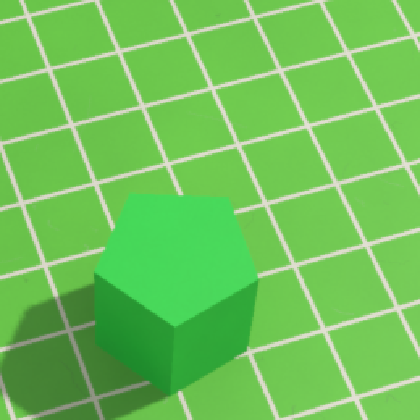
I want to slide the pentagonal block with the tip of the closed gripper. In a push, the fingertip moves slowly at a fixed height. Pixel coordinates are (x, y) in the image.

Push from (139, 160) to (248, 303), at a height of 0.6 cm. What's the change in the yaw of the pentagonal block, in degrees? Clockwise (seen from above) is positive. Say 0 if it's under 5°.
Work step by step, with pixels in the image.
In the image, it goes mostly down.
The center of mass is at (174, 291). Projected to the push's height, it's at (173, 313).
The push's line passes right of the center of mass.
Pushing down, right of the center of mass, turns it clockwise.
Answer: 42
